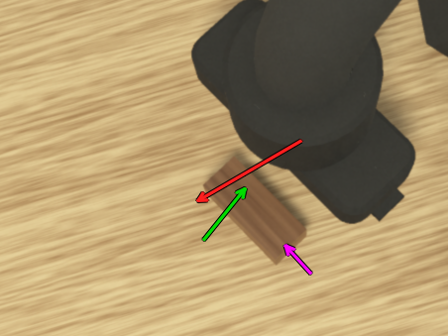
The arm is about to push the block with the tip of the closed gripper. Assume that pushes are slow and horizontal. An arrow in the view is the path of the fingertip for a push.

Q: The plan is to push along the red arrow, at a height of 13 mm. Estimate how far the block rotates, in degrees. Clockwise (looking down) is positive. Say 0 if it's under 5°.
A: -56
